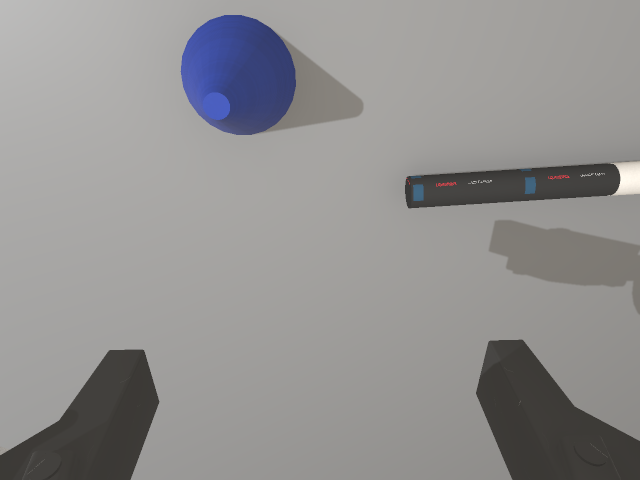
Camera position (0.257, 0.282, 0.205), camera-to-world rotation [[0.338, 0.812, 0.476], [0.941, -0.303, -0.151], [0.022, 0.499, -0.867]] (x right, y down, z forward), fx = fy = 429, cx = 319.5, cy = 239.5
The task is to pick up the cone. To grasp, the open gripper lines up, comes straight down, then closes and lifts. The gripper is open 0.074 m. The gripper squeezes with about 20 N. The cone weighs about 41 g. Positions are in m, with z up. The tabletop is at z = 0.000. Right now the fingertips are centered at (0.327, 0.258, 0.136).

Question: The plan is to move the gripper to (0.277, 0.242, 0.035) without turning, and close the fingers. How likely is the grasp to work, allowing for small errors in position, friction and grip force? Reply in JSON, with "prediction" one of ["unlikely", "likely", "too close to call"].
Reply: {"prediction": "likely"}

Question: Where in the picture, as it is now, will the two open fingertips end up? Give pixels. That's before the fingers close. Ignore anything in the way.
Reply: (133, 94) and (328, 90)
